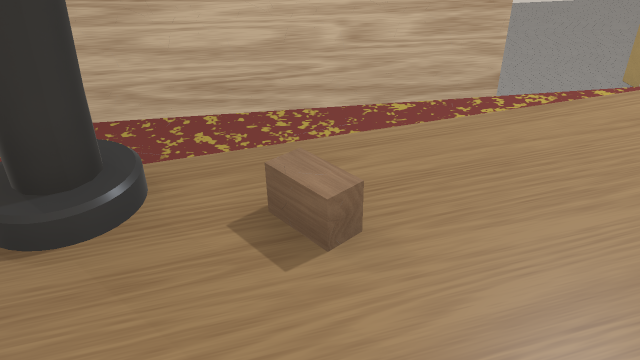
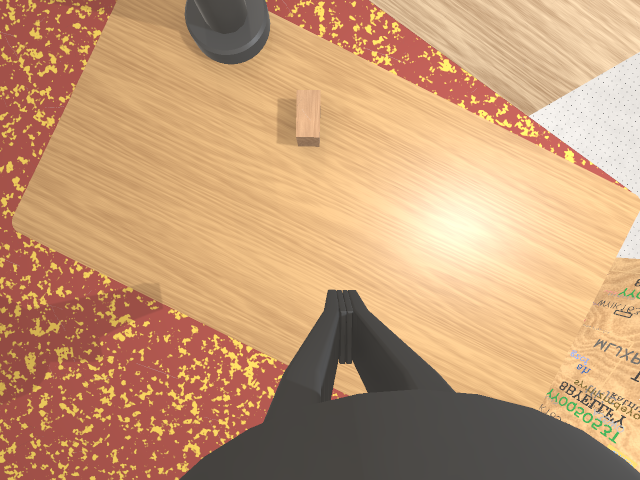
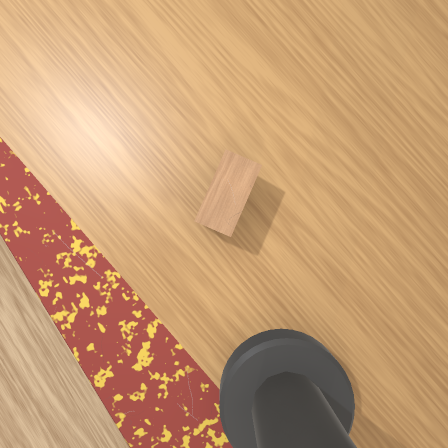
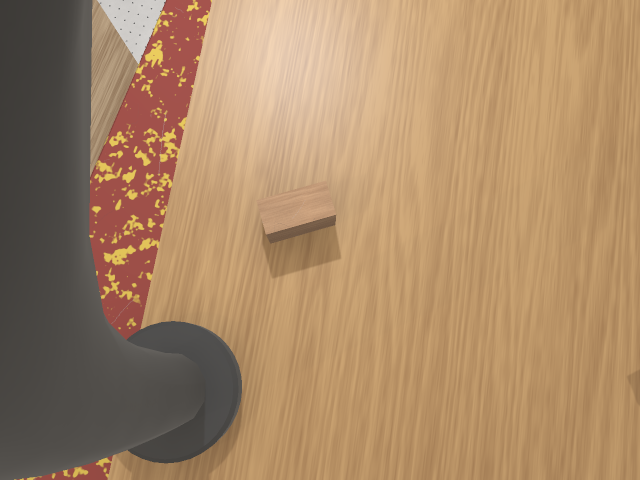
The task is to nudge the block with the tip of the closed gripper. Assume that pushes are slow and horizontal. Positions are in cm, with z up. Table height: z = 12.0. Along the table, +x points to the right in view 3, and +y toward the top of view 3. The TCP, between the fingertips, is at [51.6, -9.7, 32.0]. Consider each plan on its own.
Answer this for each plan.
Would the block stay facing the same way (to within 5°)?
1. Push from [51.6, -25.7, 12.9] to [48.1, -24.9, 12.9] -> No
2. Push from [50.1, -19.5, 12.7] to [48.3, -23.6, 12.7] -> Yes
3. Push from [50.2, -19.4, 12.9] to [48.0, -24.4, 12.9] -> Yes
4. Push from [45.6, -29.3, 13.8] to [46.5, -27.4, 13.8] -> Yes
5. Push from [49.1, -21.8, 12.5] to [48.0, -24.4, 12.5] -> Yes
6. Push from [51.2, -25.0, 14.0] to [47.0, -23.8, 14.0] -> No
